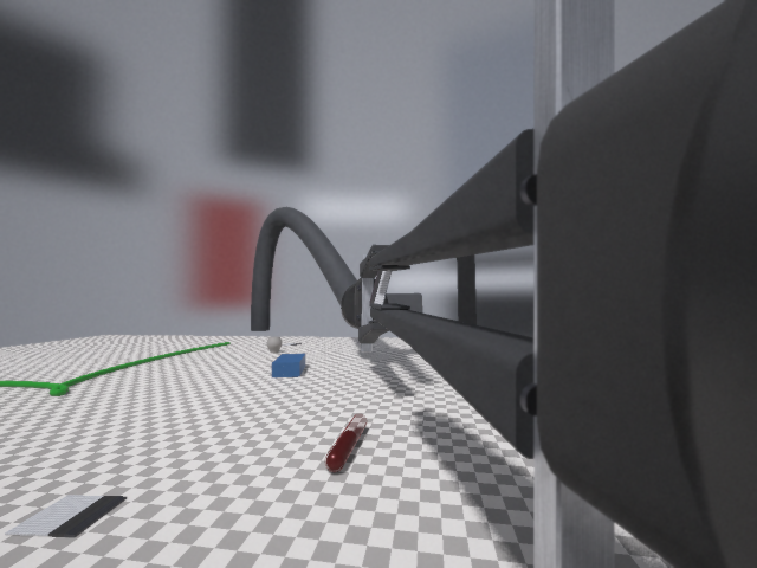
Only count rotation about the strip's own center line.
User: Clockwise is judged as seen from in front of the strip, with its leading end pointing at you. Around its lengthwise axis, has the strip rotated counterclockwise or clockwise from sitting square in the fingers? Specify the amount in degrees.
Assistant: 15.7 deg counterclockwise
